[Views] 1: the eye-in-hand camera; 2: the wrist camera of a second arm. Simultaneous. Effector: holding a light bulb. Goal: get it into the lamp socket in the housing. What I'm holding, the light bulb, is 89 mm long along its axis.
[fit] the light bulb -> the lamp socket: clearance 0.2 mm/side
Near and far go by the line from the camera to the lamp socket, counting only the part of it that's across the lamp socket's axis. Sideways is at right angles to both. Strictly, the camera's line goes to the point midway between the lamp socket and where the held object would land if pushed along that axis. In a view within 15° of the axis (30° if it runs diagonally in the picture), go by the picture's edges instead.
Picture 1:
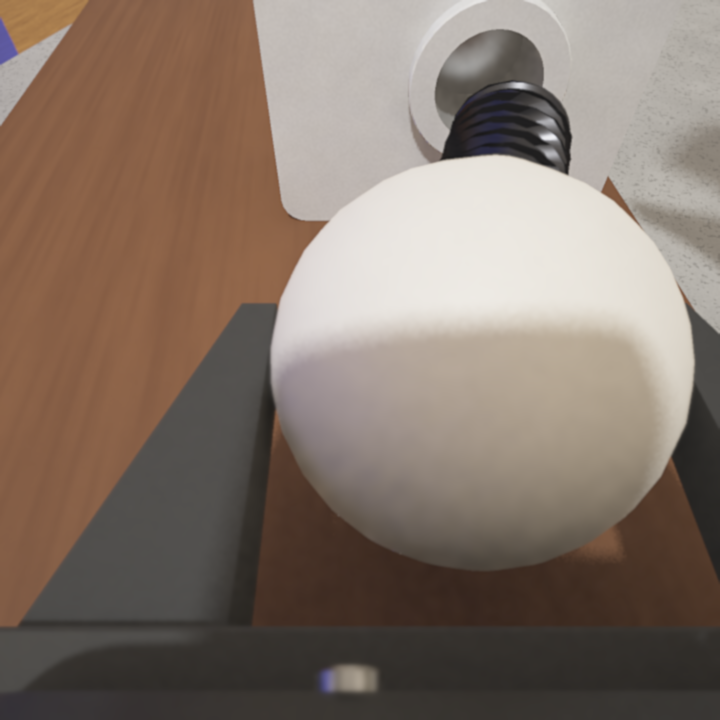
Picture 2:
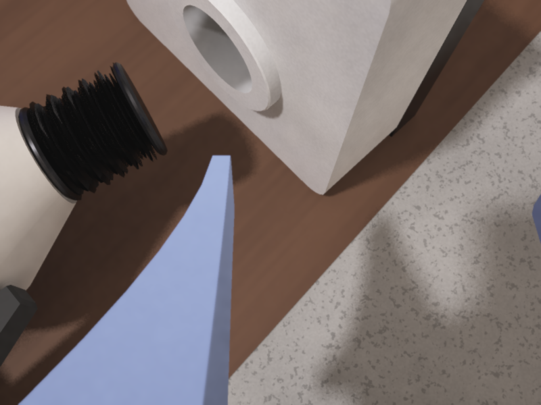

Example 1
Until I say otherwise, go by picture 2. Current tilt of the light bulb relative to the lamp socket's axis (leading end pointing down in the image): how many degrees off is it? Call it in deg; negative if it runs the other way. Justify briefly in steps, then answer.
Leading end at (144, 108)
30 mm back along its center line: (32, 163)
If it were straight, that would be at (44, 186)
The difference has a component of 25.8 px up in the image
At about 4.4 px/mm, that's 25.8 / 4.4 = 5.9 mm
Its tail end leans asin(5.9 / 30) = 11° that way, so its leading end points down in the image
Final answer: +11
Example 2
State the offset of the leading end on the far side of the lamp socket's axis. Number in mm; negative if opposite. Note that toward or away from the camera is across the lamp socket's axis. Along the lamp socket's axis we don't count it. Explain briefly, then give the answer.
Picture 2: leading end at (144, 108), lamp socket at (217, 51)
Picture 1: leading end at (508, 137), lamp socket at (488, 89)
Let g be the gap along the axis, d the offset away from picture 2's camera, and s the offset downward in picture 2
s ≈ -0.1 mm
In picture 2 it looks 22.7 mm out along the axis: 0.95 g + 0.32 d = 22.7
In picture 1 it looks 0.8 mm across the axis (right is positive): -0.84 d + 0.55 s = 0.8
Solving: g = 24.2 mm, d = -1.0 mm
Final answer: -1.0
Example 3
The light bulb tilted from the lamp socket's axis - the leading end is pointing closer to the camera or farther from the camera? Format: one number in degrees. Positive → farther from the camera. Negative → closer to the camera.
-11
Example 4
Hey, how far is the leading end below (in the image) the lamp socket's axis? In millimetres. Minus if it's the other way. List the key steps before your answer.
Leading end at (144, 108), lamp socket at (217, 51)
Gap along the axis ≈ 24.2 mm
Pushed straight in, it lands at (218, 50)
Its miss has a component of 0.2 px up in the image
Scale that way ≈ 4.04 px/mm
Offset = 0.2 / 4.04 = 0.0 mm
Final answer: 0.0
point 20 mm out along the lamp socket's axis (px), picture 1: (502, 131)
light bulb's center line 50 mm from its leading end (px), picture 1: (474, 313)
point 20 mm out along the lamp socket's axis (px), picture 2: (157, 98)
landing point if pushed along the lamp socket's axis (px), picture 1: (490, 85)
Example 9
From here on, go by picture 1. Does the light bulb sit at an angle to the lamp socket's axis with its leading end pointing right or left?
right
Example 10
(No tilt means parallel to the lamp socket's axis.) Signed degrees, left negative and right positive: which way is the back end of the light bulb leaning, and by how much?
-16°
